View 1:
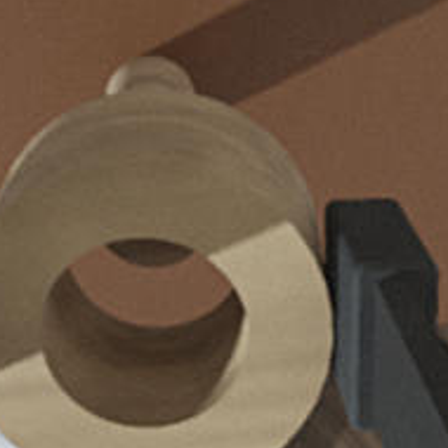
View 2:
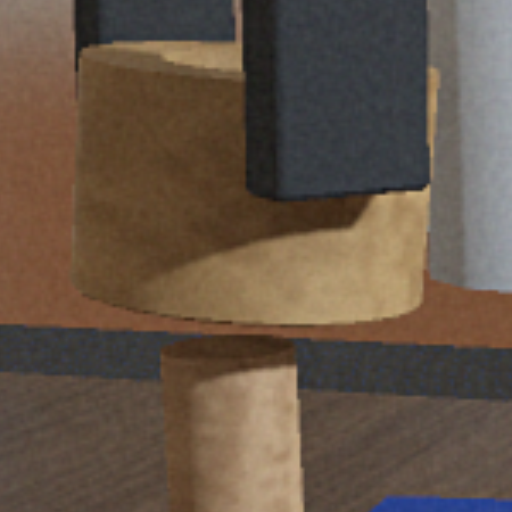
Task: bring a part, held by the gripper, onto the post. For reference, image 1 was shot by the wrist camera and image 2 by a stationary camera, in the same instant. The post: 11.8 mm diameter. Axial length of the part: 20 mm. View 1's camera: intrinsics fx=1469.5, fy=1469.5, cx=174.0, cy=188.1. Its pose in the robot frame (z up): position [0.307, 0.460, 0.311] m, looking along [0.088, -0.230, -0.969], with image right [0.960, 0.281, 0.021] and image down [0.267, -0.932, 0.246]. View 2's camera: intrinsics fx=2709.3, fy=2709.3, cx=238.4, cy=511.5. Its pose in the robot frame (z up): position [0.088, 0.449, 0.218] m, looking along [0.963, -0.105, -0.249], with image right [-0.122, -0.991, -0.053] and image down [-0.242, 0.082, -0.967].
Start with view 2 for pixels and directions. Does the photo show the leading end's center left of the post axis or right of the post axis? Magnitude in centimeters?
0.2 cm right
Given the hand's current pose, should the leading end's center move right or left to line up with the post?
Left
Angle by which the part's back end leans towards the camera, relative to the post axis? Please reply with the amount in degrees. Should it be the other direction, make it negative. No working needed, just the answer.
+1
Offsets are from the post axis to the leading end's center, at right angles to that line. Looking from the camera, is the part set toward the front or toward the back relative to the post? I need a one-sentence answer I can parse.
It is set toward the back.
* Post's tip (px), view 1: (153, 209)
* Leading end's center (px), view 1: (155, 244)
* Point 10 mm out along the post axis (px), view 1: (154, 238)
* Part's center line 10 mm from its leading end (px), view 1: (150, 286)
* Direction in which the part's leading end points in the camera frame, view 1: [0.04, -0.34, 0.94]
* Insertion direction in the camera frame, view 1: [-0.02, -0.25, 0.97]
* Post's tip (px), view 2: (227, 347)
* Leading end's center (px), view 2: (246, 291)
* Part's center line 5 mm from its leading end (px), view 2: (249, 234)
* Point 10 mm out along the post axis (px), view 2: (221, 233)
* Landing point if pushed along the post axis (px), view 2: (248, 343)
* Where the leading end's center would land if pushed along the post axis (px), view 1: (155, 230)
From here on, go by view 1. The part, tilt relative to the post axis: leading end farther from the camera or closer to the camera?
Closer
